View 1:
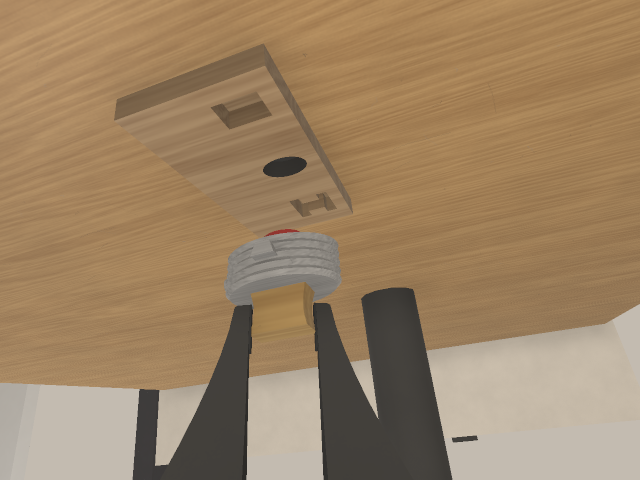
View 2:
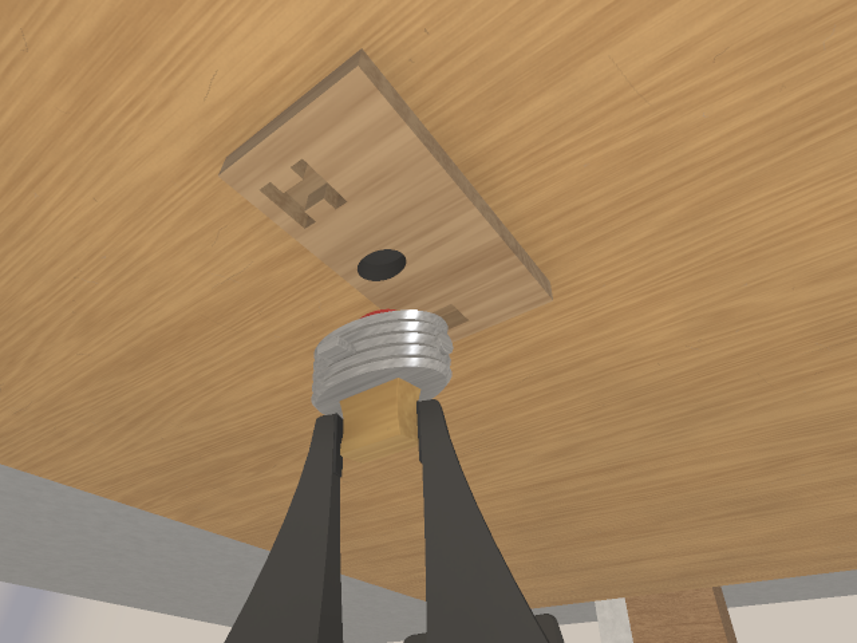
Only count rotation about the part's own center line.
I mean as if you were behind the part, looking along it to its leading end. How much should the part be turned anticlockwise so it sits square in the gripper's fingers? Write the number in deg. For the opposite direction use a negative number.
-24
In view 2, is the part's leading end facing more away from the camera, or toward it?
away
